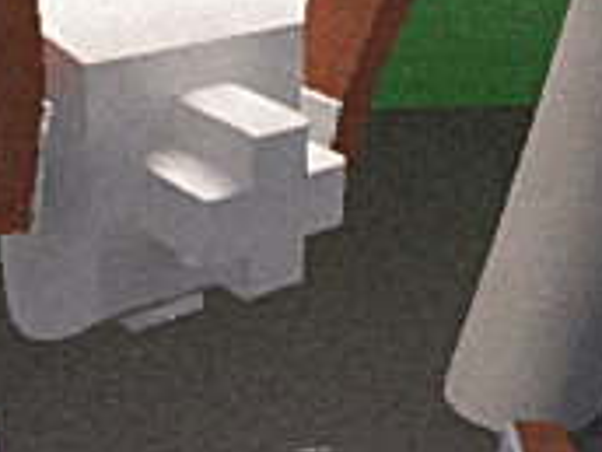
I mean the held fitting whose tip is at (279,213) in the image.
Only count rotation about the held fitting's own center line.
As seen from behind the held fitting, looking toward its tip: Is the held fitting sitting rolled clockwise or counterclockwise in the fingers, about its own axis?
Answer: Clockwise
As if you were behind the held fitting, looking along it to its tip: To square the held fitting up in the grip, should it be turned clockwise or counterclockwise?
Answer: Counterclockwise
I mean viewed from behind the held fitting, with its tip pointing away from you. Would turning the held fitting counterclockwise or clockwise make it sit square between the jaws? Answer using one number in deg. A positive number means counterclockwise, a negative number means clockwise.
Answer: 12
